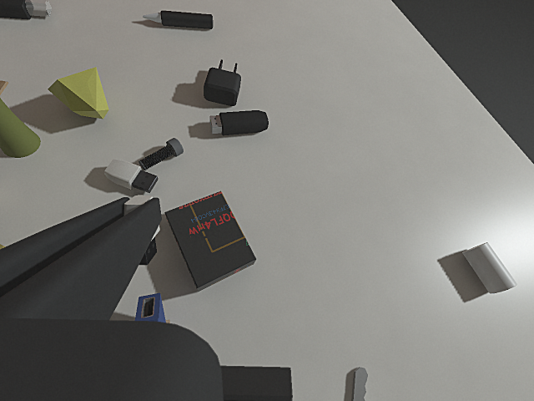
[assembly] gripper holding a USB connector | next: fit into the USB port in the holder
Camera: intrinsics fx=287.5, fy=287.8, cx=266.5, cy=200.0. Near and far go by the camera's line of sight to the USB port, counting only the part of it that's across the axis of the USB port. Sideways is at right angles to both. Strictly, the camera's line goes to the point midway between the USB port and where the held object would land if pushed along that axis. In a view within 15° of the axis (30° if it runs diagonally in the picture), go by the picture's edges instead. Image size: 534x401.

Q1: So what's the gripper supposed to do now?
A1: Tilt the USB connector's back end 2° left and 3° towards the camera, pivoting on its tip. Turn it 17° counterclockwise, as seen from its back end. Move the USB connector 0.45 cm left and 0.58 cm towards the camera. Then push it straight in.

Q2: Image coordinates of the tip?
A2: (148, 258)

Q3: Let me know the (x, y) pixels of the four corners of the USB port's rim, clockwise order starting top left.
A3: (144, 299), (154, 297), (152, 315), (141, 317)

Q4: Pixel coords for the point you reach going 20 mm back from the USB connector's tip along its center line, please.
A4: (142, 220)

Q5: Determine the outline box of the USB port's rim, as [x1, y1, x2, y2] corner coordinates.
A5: [141, 297, 154, 317]

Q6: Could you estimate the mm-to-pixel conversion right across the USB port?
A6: 2.2

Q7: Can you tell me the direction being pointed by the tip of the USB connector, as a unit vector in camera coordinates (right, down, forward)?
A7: [-0.01, 0.94, 0.35]

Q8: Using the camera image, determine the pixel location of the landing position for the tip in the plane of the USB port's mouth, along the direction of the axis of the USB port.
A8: (155, 296)

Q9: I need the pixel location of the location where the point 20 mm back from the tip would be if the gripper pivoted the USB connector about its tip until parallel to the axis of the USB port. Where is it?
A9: (140, 222)

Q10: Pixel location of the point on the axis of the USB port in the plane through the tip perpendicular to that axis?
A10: (139, 267)
